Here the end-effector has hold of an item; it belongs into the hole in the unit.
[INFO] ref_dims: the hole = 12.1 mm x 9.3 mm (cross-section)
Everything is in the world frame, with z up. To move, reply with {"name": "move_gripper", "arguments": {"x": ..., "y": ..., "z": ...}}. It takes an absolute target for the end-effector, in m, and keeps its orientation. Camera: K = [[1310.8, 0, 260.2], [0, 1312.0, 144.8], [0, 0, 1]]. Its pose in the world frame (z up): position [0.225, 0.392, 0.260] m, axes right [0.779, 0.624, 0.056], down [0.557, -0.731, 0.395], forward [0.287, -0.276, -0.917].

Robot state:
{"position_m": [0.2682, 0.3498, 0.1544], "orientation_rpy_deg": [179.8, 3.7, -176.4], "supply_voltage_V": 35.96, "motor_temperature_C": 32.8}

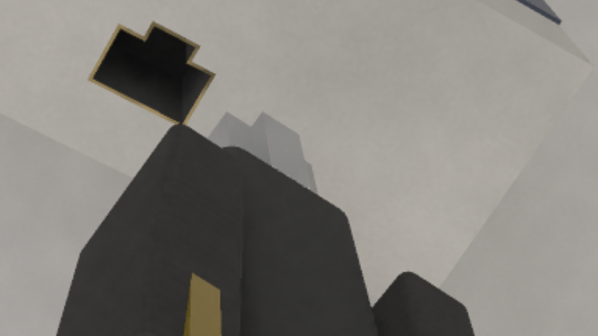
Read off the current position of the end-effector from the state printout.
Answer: [0.2682, 0.3498, 0.1544]

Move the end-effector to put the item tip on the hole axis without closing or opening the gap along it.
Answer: {"name": "move_gripper", "arguments": {"x": 0.2556, "y": 0.3473, "z": 0.1544}}

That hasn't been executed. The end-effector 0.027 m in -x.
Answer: {"name": "move_gripper", "arguments": {"x": 0.2412, "y": 0.3498, "z": 0.1544}}
